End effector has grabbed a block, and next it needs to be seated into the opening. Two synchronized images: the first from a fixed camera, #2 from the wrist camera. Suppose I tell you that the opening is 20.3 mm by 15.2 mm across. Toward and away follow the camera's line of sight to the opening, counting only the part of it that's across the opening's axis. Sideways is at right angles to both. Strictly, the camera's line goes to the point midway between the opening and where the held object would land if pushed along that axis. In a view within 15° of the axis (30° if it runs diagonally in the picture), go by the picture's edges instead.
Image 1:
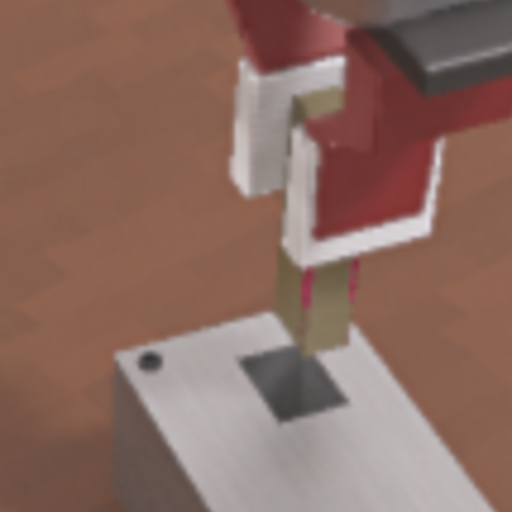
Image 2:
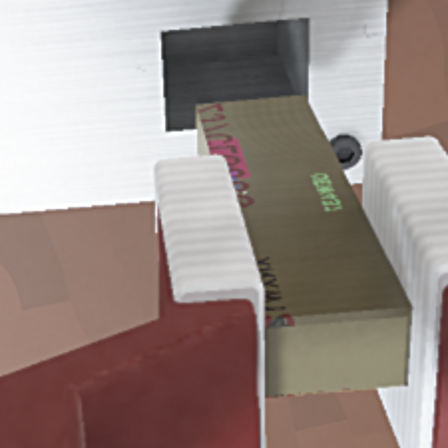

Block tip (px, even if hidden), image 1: (310, 331)
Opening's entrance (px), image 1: (292, 381)
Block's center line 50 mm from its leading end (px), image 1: (331, 121)
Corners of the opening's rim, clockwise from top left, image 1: (235, 359), (305, 340), (351, 404), (278, 424)
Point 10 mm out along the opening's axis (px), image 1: (296, 343)
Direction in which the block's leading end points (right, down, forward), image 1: [0.10, 0.70, 0.71]
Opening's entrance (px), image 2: (235, 76)
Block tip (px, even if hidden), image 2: (250, 129)
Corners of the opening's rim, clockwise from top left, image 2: (160, 31), (309, 17), (308, 120), (165, 132)
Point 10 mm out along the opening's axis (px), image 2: (245, 103)
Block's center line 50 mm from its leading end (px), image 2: (329, 340)
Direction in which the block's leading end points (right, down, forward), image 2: [0.00, -0.49, 0.87]
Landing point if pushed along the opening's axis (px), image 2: (237, 95)
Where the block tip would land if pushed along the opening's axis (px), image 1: (305, 377)
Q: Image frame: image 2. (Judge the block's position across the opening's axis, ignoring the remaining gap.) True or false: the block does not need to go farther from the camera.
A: True
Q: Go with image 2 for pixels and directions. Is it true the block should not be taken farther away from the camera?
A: Yes
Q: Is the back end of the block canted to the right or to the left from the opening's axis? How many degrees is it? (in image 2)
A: 0 degrees
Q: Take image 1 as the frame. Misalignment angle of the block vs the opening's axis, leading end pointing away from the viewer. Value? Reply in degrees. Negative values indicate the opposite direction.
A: -1
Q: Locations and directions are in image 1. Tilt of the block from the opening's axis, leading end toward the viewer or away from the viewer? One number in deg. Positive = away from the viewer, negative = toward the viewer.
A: -1
